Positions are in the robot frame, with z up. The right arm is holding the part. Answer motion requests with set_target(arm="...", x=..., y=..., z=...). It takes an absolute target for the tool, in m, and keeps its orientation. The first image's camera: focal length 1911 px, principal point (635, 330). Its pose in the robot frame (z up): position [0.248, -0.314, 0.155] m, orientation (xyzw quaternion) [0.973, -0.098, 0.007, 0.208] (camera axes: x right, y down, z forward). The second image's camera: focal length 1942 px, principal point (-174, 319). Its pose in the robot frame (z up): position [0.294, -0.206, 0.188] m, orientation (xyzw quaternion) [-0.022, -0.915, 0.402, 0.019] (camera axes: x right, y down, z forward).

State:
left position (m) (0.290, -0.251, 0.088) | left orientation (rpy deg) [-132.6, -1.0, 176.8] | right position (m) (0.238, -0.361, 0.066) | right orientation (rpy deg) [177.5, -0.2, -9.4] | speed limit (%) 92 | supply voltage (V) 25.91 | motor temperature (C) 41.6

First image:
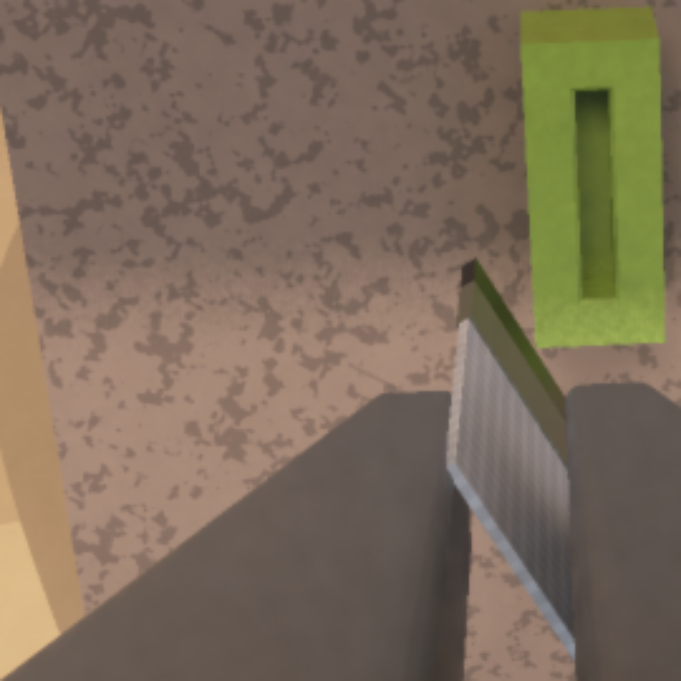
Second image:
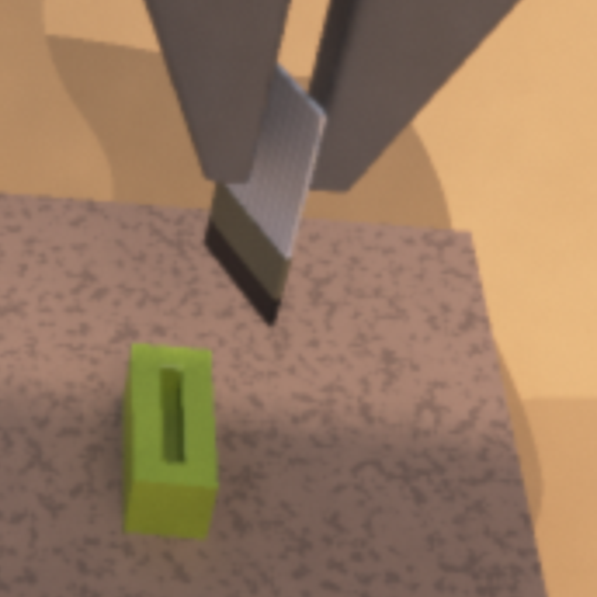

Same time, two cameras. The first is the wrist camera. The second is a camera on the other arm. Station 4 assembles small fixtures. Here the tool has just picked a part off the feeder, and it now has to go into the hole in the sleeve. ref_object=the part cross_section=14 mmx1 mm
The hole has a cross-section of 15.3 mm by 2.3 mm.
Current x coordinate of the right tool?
0.238
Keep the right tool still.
set_target(arm="right", x=0.238, y=-0.361, z=0.066)
